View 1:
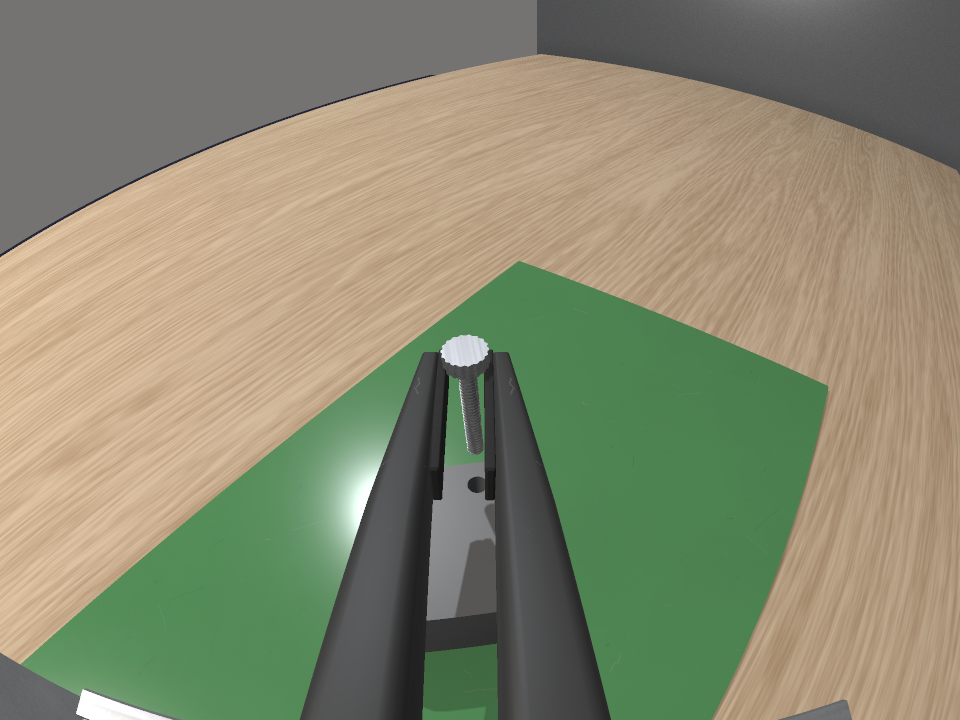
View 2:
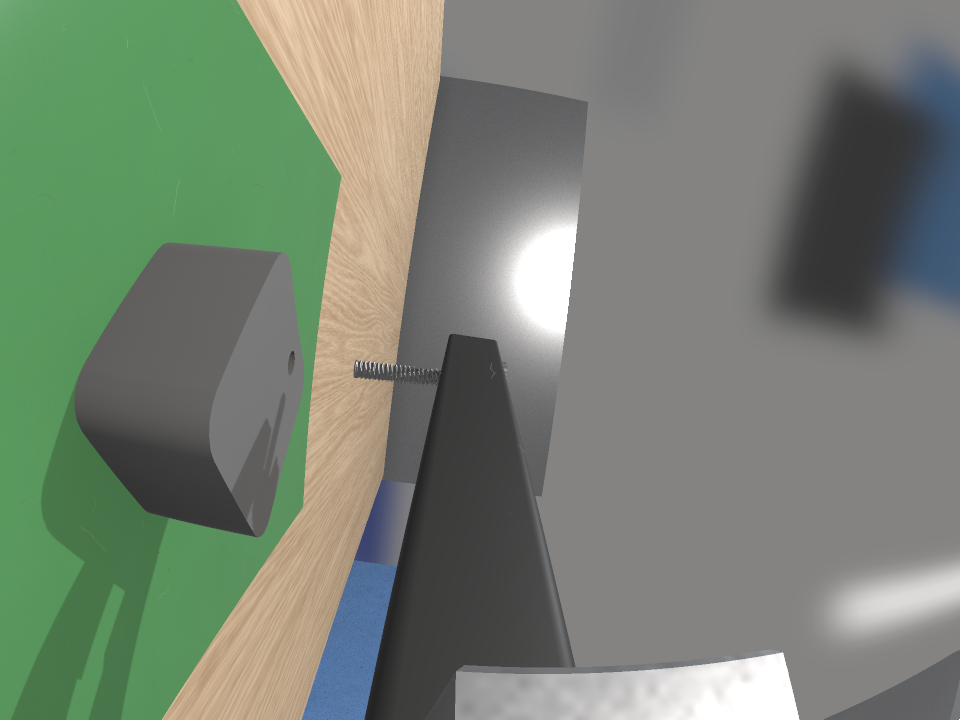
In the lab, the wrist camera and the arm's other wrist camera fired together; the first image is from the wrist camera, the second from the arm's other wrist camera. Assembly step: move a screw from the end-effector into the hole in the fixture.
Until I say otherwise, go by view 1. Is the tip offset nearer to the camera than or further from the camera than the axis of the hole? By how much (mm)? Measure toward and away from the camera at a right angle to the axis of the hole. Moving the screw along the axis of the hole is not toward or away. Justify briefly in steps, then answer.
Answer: View 1: tip at [475, 448], hole at [477, 484]
View 2: tip at [355, 368], hole at [291, 363]
Let g be the gap along the axis, d the offset away from view 1's camera, and s the offset to the right in view 1
s ≈ 0.1 mm
In view 1 it looks 10.8 mm out along the axis: 0.57 g + 0.82 d = 10.8
In view 2 it looks 16.8 mm out along the axis: 0.97 g + 0.18 d + 0.19 s = 16.8
Solving: g = 17.1 mm, d = 1.3 mm
Final answer: further, 1.3 mm

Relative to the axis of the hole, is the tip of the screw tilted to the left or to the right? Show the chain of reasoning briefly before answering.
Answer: Tip at [475, 448]
30 mm back along its center line: [467, 376]
If it were straight, that would be at [471, 375]
The difference has a component of 4.0 px to the left
At about 3.89 px/mm, that's 4.0 / 3.89 = 1.0 mm
Its back end leans asin(1.0 / 30) = 2° that way, so its tip points to the right
Final answer: right
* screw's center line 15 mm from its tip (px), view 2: [411, 375]
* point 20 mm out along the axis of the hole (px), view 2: [365, 373]
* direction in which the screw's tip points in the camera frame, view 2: [-0.99, -0.11, -0.07]
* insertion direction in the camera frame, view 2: [-0.99, -0.13, -0.10]
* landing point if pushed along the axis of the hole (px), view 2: [292, 360]
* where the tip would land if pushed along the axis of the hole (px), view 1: [477, 481]

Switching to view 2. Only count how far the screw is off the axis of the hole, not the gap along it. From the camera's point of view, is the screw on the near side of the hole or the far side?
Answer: The far side.
